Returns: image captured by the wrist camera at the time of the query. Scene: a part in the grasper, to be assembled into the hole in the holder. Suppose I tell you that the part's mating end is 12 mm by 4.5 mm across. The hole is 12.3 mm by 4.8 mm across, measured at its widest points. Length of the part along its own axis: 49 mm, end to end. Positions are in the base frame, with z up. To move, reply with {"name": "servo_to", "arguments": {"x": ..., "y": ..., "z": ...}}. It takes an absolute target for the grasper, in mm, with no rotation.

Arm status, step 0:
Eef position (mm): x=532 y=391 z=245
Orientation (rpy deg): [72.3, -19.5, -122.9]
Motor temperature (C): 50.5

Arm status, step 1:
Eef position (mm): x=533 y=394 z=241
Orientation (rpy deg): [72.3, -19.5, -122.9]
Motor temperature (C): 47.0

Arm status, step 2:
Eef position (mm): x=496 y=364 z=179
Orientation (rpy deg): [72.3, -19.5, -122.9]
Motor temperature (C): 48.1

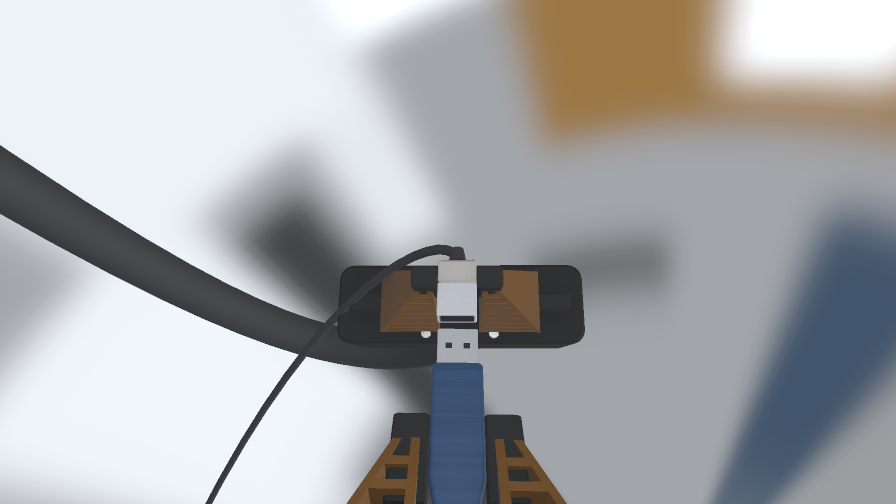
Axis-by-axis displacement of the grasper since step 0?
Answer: x=-36 y=-27 z=-66
